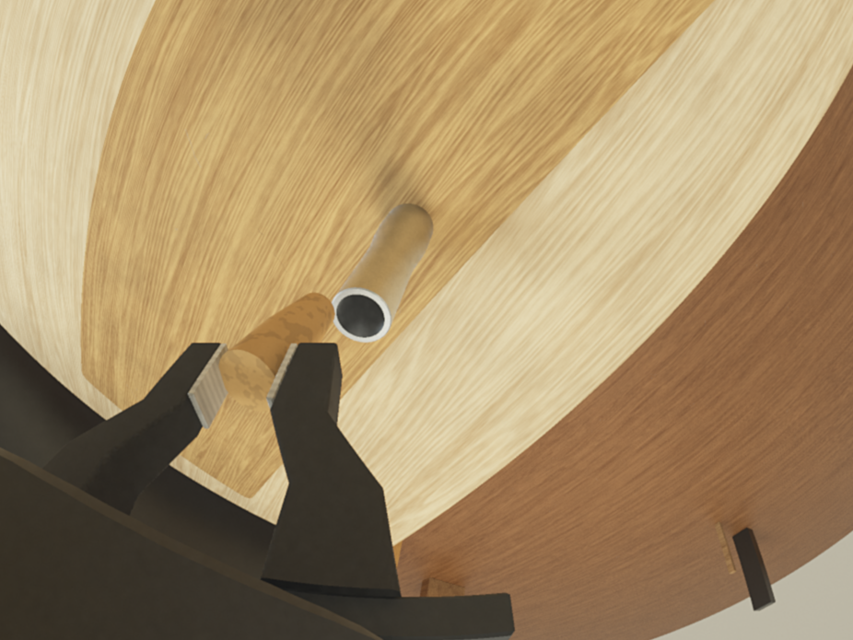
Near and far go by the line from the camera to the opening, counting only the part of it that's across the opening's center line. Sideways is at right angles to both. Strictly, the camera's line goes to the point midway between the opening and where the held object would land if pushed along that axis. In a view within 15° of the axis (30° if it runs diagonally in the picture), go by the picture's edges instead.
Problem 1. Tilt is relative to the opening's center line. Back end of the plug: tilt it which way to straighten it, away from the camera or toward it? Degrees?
Away from the camera, 4.1°
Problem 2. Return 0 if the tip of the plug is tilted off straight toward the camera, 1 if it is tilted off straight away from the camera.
1
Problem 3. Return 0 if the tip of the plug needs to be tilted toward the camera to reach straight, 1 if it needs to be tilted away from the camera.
0
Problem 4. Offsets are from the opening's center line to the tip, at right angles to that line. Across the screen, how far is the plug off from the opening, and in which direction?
13 mm to the left
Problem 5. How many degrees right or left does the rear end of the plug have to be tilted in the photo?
5.4° right.
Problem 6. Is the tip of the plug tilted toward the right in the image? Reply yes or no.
yes
